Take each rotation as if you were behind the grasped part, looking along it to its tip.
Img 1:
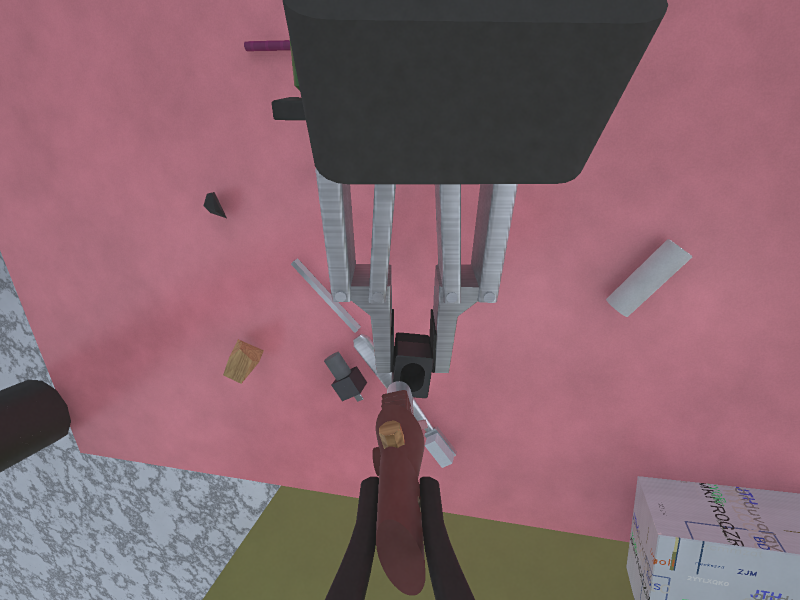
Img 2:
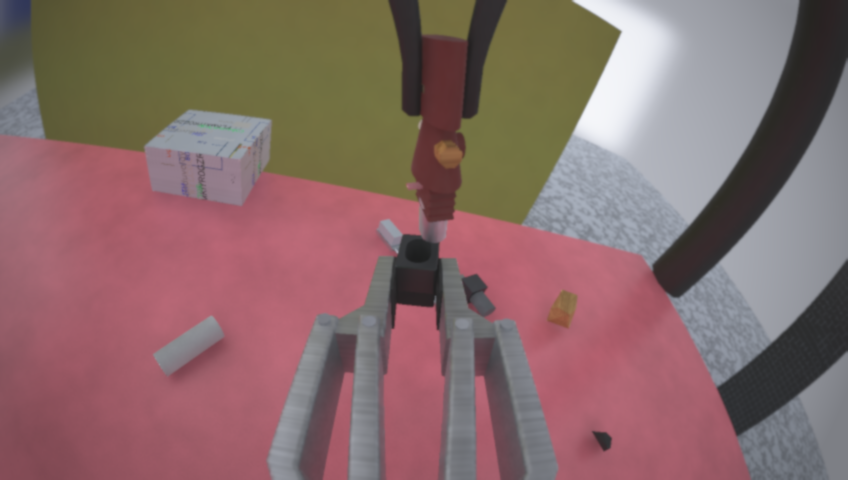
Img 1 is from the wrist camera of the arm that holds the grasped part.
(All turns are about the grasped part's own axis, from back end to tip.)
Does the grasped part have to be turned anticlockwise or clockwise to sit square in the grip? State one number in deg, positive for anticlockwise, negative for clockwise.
-14

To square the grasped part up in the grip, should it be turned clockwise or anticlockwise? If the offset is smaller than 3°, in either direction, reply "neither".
Clockwise
